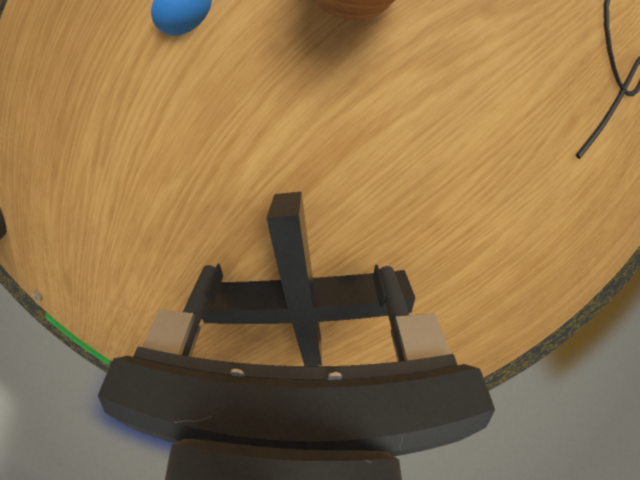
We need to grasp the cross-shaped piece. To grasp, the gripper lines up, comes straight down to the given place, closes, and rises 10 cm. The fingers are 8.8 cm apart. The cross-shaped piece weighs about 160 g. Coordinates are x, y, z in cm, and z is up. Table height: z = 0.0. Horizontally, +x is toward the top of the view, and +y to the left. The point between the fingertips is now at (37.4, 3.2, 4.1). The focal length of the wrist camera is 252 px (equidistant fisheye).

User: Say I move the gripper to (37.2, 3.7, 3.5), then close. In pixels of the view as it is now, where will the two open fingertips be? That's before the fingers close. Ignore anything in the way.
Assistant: (217, 265) and (362, 266)

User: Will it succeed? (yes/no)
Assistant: no

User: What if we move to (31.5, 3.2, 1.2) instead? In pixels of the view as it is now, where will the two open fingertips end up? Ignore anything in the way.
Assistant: (249, 300) and (357, 301)

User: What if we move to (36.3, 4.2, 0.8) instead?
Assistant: (225, 250) and (348, 251)
